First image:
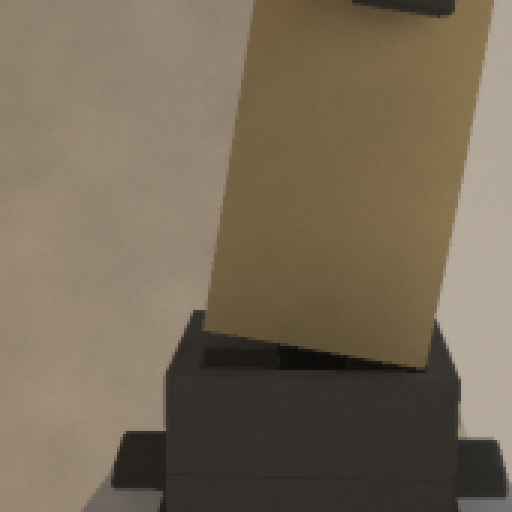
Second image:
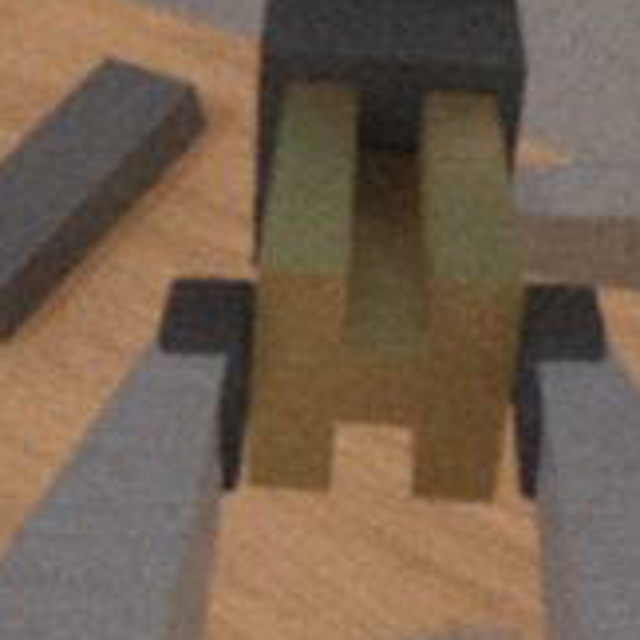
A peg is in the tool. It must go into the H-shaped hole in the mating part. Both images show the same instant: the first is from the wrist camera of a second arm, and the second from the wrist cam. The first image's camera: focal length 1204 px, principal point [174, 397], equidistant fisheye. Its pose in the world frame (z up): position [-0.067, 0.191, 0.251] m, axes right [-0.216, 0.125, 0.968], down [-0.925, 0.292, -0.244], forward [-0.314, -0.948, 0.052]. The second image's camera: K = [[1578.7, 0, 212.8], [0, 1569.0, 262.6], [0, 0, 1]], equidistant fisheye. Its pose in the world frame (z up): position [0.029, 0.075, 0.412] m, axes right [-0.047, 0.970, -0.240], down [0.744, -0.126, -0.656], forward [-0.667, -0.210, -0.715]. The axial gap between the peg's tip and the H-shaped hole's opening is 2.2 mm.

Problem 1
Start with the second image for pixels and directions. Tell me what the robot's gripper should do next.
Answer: Swing the peg's back end 9° away from the camera, pivoting on its tip. Then slide it straight in.
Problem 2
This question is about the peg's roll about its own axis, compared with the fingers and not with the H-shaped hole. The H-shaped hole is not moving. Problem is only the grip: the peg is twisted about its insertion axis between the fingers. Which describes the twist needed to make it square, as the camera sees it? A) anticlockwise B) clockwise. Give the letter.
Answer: A
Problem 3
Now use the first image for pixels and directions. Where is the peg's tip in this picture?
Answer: [314, 324]
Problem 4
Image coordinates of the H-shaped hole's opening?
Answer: [313, 341]
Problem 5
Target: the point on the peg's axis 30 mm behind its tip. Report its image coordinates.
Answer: [358, 72]
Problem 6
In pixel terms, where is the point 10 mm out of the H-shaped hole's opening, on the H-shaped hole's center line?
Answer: [314, 259]
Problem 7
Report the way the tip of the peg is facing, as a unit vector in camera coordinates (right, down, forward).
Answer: [-0.15, 0.94, 0.30]
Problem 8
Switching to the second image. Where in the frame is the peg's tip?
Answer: [384, 180]
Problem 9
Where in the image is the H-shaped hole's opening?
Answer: [383, 171]
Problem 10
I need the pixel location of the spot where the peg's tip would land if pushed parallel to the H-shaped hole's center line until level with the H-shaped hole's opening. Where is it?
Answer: [384, 171]
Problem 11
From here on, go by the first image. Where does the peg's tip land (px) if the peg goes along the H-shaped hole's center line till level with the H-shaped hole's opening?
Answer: [313, 341]
